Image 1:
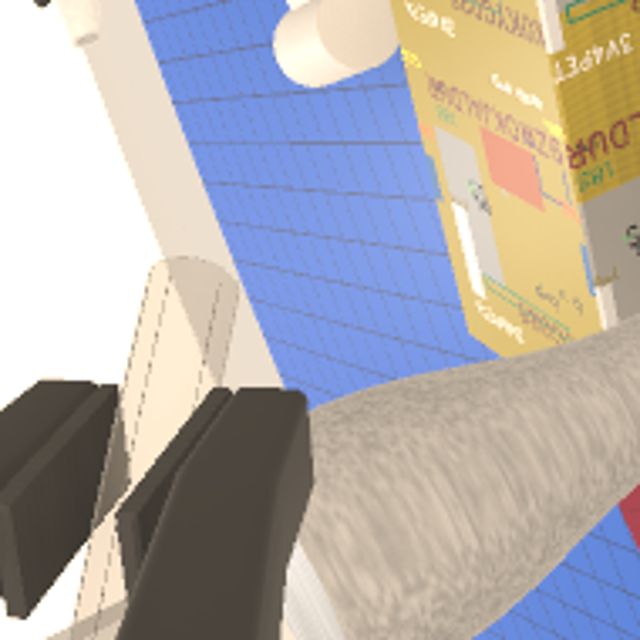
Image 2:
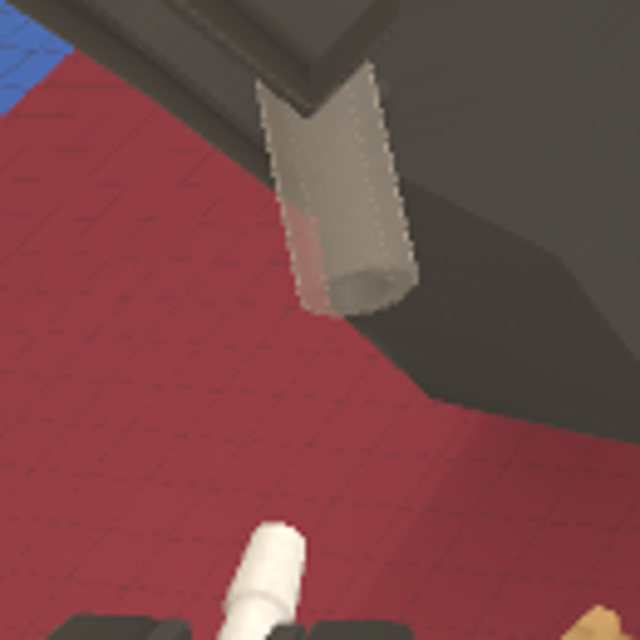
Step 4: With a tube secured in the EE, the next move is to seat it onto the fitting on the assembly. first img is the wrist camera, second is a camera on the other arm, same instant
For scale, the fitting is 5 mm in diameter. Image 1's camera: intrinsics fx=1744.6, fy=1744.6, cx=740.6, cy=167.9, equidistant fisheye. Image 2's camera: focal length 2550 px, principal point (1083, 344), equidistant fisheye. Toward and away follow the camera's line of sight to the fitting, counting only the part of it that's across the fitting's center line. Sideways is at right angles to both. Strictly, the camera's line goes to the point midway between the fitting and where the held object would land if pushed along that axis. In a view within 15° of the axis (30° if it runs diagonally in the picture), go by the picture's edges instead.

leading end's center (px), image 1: (194, 281)
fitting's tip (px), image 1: (88, 39)
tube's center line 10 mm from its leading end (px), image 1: (176, 364)
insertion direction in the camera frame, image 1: [-0.41, -0.89, 0.19]
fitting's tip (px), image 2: (279, 542)
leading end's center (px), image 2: (359, 292)
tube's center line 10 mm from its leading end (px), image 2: (335, 181)
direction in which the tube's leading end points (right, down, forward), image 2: [0.30, 0.91, -0.28]
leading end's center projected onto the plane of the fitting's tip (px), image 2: (276, 562)
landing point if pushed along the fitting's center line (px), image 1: (106, 30)

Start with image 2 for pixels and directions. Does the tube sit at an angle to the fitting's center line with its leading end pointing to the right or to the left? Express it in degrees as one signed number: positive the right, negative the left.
28

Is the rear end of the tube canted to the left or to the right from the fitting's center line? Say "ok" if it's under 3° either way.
left

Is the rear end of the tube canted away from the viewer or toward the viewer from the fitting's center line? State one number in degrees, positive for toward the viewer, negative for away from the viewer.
22

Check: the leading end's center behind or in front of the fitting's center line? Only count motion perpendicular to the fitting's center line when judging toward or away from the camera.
behind

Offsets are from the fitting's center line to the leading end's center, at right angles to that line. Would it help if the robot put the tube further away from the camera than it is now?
No
